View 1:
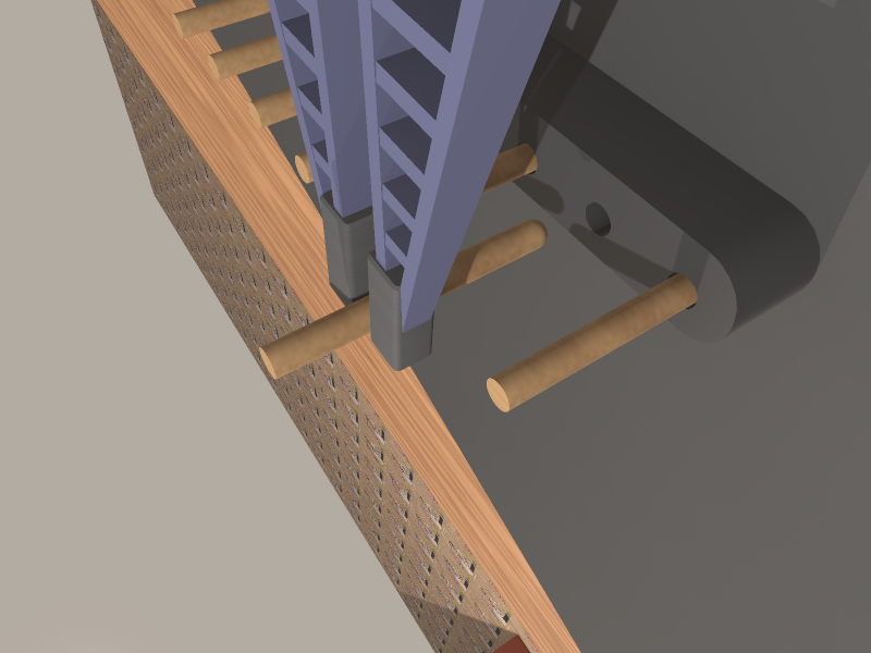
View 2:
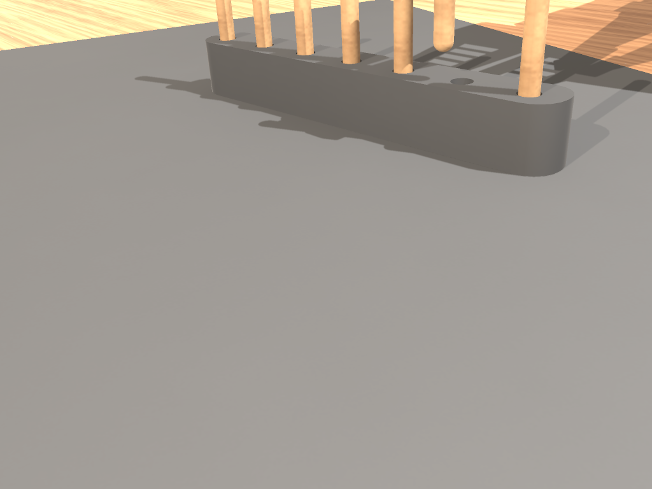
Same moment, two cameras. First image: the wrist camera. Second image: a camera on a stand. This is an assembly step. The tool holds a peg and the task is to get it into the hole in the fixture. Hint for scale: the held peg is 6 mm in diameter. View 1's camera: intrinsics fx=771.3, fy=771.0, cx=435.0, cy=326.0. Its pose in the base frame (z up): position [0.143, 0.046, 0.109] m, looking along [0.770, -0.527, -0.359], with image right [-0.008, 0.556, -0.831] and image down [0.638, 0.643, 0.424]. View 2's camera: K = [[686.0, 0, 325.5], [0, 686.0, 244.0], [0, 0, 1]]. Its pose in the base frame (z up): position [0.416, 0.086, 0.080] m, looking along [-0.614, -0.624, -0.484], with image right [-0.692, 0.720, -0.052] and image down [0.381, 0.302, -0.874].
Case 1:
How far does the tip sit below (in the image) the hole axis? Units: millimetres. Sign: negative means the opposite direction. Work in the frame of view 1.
-2.9

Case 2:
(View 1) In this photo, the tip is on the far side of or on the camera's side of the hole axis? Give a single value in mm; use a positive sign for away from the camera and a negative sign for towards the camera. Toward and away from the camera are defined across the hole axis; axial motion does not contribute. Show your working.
View 1: tip at (543,228), hole at (597,219)
View 2: tip at (443,51), hole at (461,81)
Let g be the gap along the axis, d the offset away from view 1's camera, and s the offset downward in view 1
s ≈ -2.9 mm
In view 1 it looks 10.0 mm out along the axis: 0.82 g + 0.58 d + 0.01 s = 10.0
In view 2 it looks -5.8 mm across the axis (right is positive): -0.94 d + 0.34 s = -5.8
Solving: g = 8.6 mm, d = 5.1 mm
So: 5.1

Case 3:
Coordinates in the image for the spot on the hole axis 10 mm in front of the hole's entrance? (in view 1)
(557,239)

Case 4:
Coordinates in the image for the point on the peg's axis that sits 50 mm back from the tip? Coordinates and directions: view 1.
(314,340)

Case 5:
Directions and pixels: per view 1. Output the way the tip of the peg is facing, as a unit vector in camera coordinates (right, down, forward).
[0.83, -0.43, 0.36]

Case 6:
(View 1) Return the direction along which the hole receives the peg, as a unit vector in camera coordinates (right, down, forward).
[0.83, -0.42, 0.36]

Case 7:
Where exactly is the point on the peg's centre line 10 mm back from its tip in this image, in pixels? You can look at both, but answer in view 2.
(444,16)

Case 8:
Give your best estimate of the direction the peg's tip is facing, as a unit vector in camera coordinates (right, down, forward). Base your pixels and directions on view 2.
[0.05, 0.87, 0.49]

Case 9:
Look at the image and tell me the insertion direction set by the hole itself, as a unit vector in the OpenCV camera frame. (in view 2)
[0.05, 0.87, 0.48]

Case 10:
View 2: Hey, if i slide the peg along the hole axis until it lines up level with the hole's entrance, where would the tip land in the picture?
(442,80)

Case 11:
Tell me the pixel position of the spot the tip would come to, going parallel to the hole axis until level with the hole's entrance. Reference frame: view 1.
(577,212)
